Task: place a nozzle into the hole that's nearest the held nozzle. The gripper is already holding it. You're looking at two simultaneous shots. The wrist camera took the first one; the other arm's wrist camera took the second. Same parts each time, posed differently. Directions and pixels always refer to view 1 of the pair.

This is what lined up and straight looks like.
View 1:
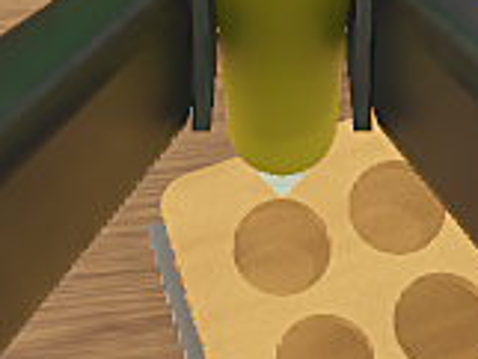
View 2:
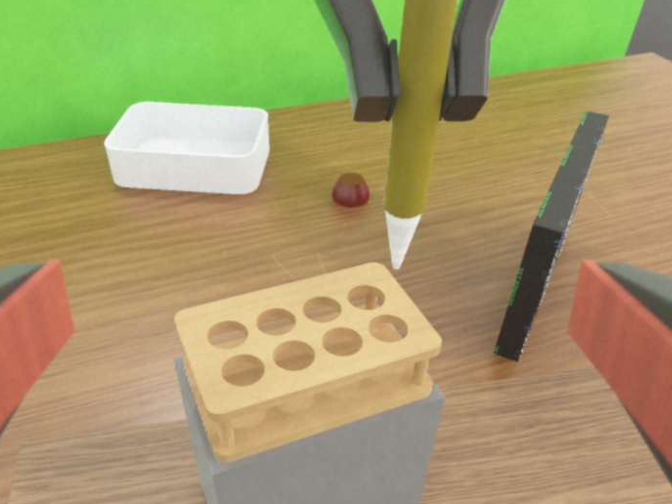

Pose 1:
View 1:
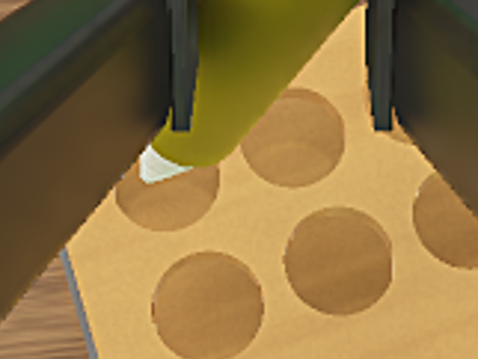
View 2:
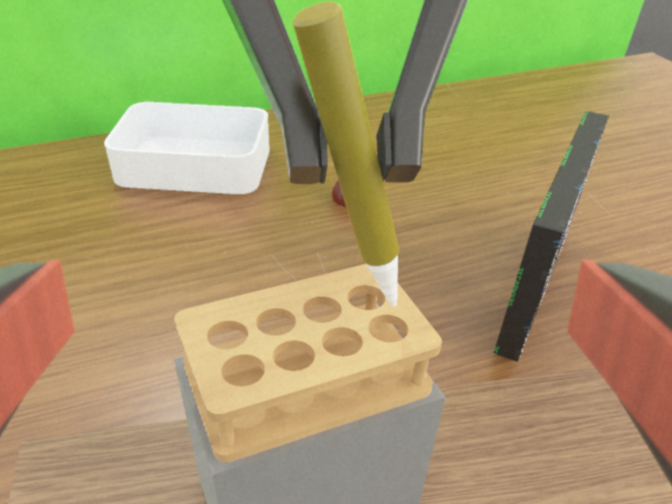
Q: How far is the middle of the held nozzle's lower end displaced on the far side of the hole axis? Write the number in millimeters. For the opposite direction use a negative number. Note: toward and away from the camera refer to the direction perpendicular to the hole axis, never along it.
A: -2.0
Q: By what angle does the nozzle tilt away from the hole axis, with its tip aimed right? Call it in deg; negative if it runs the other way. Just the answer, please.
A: -15.8
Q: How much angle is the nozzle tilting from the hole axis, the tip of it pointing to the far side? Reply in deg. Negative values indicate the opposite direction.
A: 5.2
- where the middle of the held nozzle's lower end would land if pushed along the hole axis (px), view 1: (155, 196)
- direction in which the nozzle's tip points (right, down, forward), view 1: [-0.29, 0.42, 0.86]

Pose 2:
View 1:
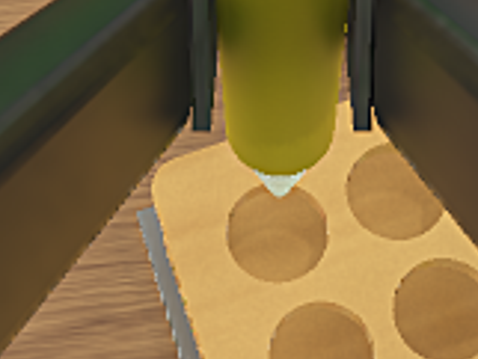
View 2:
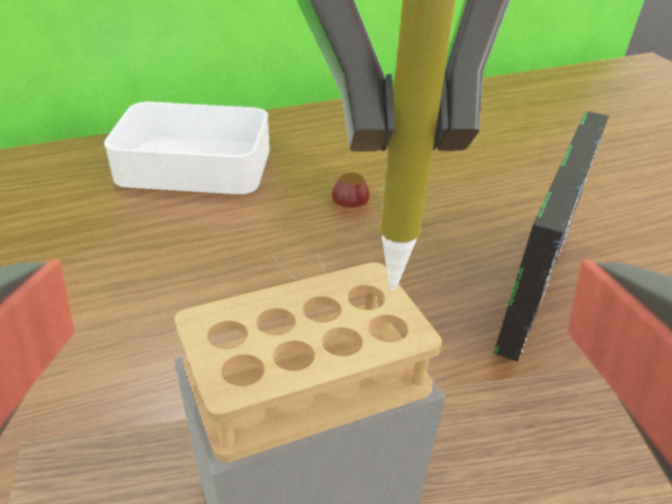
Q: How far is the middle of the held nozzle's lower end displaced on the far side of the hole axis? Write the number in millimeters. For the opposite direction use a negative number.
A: 0.2
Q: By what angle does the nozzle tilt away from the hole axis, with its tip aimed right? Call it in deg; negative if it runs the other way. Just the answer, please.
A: -0.2
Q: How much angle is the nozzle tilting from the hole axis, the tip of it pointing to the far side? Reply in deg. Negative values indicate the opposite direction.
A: -0.1
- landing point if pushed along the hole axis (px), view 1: (279, 230)
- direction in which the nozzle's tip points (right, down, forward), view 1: [-0.01, 0.46, 0.89]
